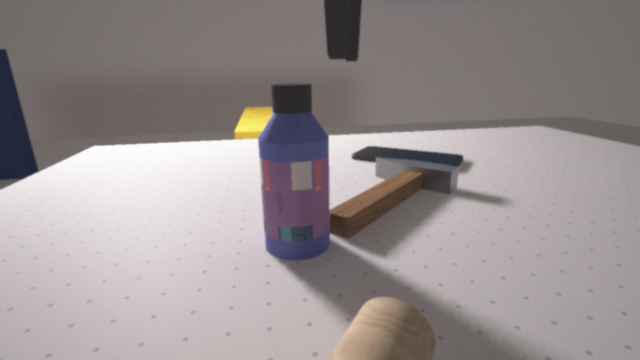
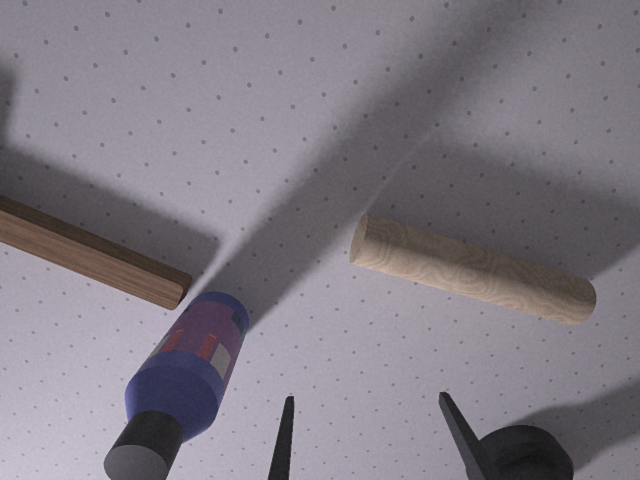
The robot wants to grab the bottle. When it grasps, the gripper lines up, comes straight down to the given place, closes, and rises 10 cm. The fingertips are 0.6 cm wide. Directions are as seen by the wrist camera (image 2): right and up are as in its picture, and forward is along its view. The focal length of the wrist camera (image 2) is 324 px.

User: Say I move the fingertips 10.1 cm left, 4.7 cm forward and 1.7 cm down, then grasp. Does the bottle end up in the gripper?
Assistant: No

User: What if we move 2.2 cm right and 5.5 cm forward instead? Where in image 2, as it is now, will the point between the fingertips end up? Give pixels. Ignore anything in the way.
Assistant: [392, 347]

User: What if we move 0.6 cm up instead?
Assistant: [366, 383]

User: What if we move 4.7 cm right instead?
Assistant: [498, 399]

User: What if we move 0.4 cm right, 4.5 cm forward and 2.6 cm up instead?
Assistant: [362, 302]
